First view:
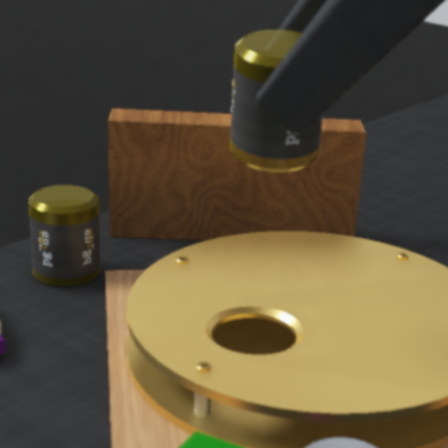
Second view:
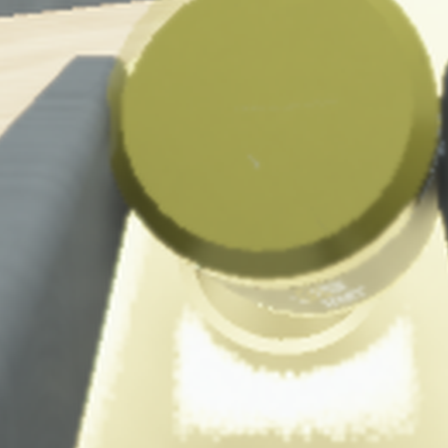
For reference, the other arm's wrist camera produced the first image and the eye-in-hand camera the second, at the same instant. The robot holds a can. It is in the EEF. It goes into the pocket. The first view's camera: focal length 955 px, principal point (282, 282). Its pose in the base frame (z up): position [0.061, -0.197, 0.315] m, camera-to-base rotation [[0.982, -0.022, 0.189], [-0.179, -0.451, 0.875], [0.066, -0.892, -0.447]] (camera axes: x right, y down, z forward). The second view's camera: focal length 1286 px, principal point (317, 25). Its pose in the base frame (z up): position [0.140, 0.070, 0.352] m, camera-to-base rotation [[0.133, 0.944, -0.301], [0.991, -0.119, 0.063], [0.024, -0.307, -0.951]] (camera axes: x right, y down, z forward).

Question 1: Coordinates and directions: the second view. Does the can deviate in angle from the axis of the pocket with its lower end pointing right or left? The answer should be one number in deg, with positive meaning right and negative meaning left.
7
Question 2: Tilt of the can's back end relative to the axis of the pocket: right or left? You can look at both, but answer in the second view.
Left
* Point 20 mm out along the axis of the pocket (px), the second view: (285, 220)
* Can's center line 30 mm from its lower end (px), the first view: (281, 60)
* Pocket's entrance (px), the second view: (285, 241)
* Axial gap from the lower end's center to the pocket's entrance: 59.9 mm
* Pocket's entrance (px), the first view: (254, 329)
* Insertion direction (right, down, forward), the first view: [-0.07, 0.89, 0.45]
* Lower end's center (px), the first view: (274, 154)
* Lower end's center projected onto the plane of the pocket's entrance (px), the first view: (263, 325)
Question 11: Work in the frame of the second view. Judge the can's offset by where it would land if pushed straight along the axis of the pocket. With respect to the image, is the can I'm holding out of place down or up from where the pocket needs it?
down
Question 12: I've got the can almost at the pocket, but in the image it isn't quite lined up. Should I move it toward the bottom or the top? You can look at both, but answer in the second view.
top
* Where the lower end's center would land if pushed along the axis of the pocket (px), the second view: (305, 261)
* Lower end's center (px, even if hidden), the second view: (314, 185)
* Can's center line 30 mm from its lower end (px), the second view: (274, 118)
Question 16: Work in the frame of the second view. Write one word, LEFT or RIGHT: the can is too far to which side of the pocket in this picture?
RIGHT
